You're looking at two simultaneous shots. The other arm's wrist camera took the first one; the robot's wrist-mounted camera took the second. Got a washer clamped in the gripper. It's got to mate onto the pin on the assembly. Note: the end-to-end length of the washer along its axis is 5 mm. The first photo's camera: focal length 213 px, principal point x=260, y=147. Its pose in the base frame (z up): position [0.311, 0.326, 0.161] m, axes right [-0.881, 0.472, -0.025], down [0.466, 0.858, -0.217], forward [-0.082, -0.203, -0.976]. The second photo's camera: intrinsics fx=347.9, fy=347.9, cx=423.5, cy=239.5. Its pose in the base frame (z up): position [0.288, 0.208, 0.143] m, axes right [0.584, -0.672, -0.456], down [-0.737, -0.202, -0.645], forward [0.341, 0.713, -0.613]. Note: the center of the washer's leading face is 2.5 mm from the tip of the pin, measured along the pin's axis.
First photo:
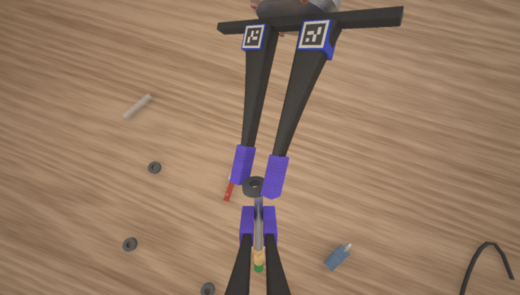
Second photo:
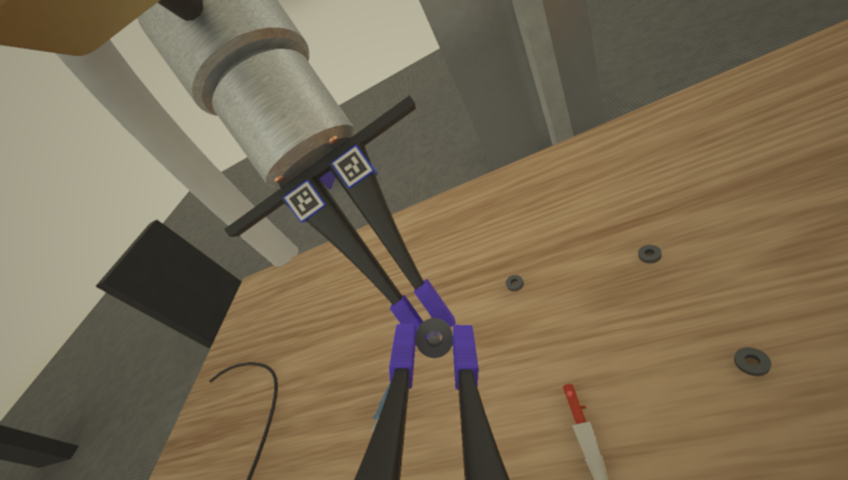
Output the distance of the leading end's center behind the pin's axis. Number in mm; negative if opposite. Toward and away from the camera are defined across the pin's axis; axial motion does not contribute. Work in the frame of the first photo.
-3.2
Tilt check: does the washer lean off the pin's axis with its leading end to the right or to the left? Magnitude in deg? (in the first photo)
right, 2°
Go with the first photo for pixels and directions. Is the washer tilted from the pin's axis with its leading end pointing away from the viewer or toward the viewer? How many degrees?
away, 2°
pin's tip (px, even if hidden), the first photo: x=258, y=189
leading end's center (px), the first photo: x=255, y=189
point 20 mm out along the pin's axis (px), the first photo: x=258, y=166
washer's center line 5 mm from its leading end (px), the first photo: x=254, y=184
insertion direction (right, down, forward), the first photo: [0.00, 0.90, 0.44]
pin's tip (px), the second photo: x=434, y=342
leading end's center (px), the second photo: x=434, y=336
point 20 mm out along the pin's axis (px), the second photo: x=433, y=356
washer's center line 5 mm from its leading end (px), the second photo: x=434, y=338
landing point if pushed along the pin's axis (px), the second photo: x=434, y=334
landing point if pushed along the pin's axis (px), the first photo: x=255, y=192
